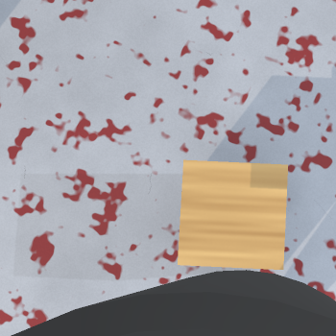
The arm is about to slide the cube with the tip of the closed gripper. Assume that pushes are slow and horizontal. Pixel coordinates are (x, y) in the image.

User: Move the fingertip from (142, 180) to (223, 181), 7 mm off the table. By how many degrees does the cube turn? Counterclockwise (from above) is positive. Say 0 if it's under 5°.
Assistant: -19
